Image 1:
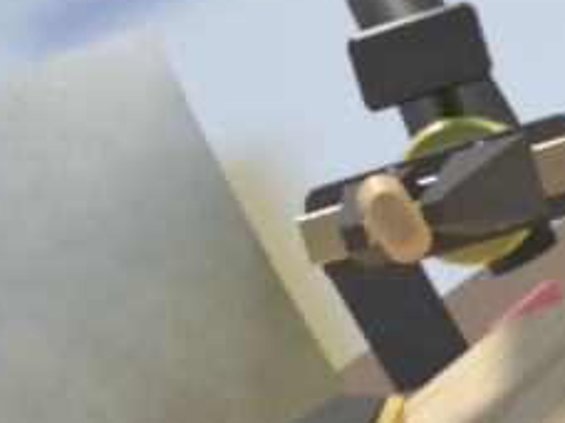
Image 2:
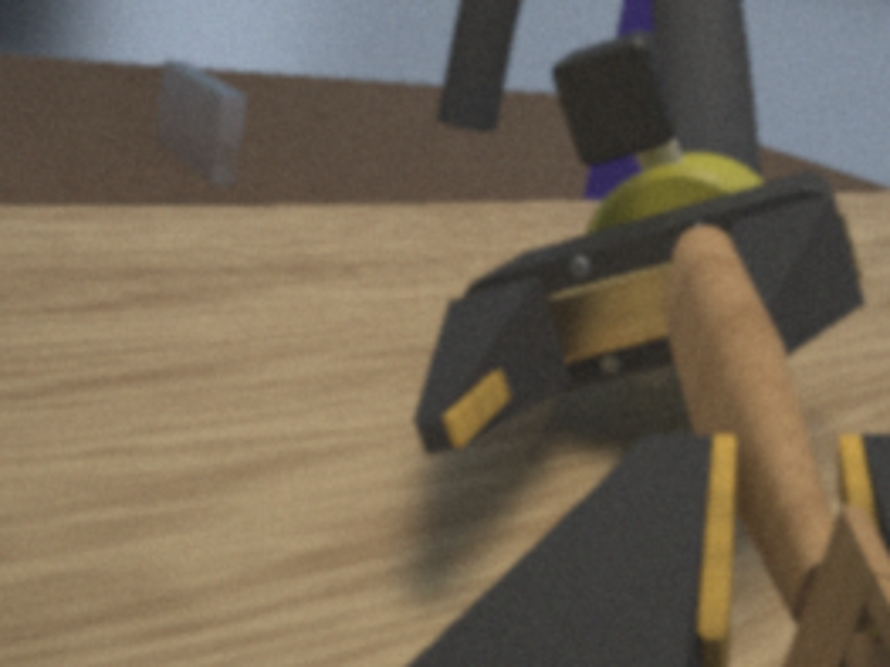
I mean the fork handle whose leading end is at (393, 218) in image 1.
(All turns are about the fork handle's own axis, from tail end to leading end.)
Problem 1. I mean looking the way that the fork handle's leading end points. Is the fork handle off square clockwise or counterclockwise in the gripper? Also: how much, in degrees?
clockwise, 16 deg
